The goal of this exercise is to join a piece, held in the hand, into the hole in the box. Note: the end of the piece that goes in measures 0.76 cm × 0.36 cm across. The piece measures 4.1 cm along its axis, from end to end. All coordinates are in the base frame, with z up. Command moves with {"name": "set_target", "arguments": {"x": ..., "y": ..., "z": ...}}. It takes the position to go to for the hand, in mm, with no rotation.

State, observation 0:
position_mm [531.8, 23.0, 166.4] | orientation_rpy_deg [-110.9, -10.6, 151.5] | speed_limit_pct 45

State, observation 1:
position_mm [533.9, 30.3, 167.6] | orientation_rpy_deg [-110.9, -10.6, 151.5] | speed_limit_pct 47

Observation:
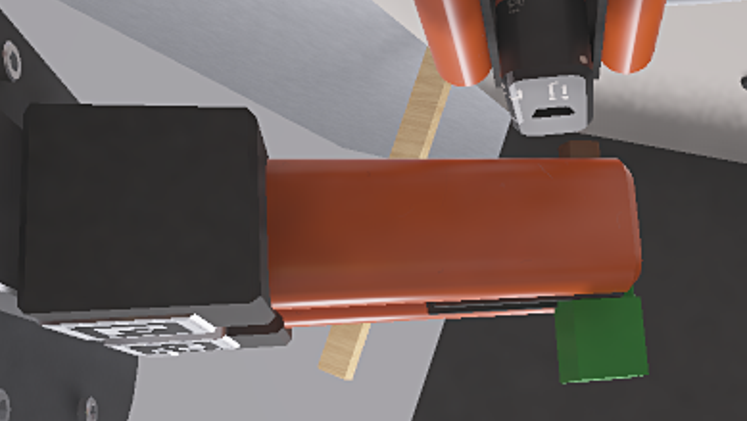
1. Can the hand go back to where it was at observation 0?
{"name": "set_target", "arguments": {"x": 531.8, "y": 23.0, "z": 166.4}}
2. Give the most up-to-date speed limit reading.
47%
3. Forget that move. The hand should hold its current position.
{"name": "set_target", "arguments": {"x": 533.9, "y": 30.3, "z": 167.6}}
